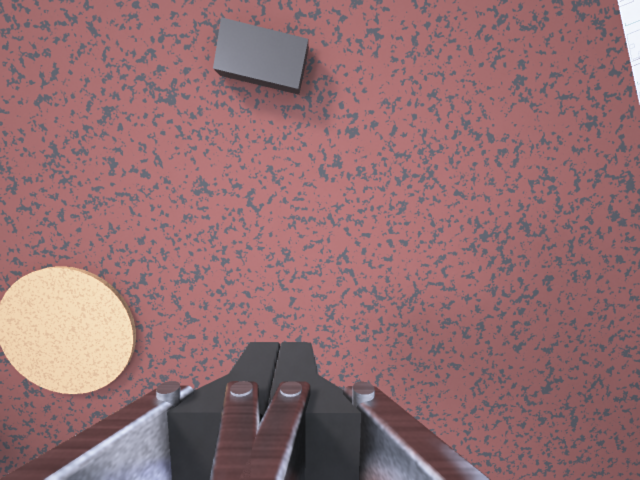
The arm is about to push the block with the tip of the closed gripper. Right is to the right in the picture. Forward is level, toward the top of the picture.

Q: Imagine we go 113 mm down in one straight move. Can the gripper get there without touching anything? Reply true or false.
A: true
